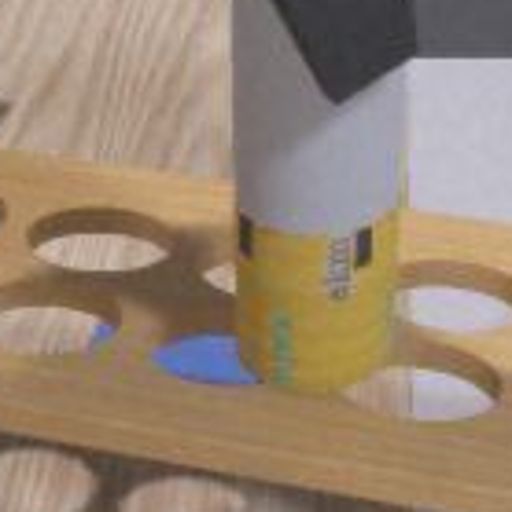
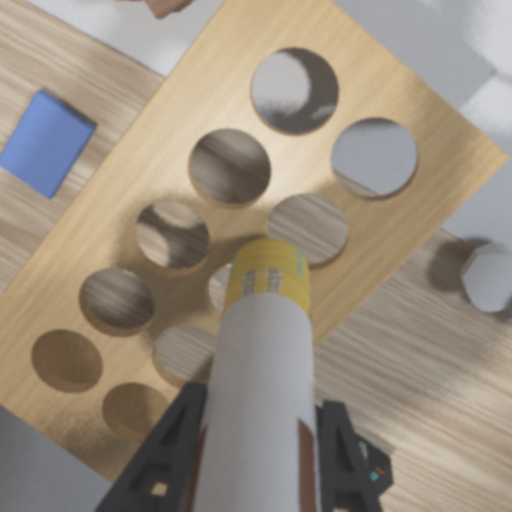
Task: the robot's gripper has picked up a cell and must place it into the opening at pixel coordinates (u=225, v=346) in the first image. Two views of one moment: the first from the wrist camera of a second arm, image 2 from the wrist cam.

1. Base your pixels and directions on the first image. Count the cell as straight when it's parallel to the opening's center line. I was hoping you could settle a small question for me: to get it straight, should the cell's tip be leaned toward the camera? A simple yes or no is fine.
Yes

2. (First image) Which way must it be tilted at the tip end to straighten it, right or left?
left

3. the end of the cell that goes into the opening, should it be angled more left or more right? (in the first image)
left

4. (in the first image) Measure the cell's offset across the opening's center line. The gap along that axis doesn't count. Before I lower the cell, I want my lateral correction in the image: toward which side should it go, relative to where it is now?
The left.

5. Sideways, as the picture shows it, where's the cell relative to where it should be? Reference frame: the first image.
Too far right

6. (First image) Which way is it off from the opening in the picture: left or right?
Right

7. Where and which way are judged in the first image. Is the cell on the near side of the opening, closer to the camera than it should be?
Yes

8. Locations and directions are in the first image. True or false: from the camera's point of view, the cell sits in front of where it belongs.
True
